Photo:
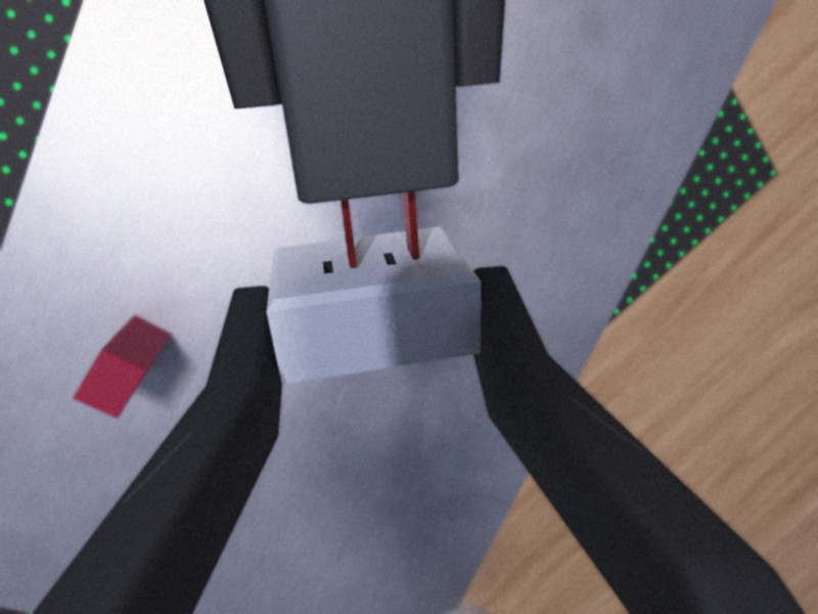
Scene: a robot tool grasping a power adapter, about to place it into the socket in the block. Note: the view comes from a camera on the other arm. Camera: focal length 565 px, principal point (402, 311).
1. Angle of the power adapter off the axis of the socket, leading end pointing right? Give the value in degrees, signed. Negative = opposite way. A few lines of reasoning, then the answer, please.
Leading end at (383, 258)
30 mm back along its center line: (367, 104)
If it were straight, that would be at (367, 104)
The difference has a component of 0.0 px right
At about 5.54 px/mm, that's 0.0 / 5.54 = 0.0 mm
Its tail end leans asin(0.0 / 30) = 0° that way
Answer: 0
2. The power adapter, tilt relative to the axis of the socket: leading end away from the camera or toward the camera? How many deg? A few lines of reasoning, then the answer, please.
If it were straight, the power adapter would be seen about 68° from end-on
It's seen about 68° from end-on
Its tail end leans 68 - 68 = 0°
Answer: 0°
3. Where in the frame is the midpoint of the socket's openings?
(359, 262)
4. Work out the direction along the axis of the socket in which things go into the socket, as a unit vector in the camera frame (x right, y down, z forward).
[0.08, 0.88, 0.46]
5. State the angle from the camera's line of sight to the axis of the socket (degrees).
68
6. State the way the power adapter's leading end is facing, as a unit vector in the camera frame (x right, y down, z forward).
[0.08, 0.88, 0.46]
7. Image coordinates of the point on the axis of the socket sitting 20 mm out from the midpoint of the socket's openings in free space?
(346, 164)
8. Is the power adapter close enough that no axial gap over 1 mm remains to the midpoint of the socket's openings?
Yes
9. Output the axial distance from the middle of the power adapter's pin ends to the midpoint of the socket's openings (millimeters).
0.2
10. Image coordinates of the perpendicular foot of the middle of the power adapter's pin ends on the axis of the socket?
(358, 262)
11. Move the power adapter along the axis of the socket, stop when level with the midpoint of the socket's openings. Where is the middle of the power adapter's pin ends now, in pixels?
(383, 259)
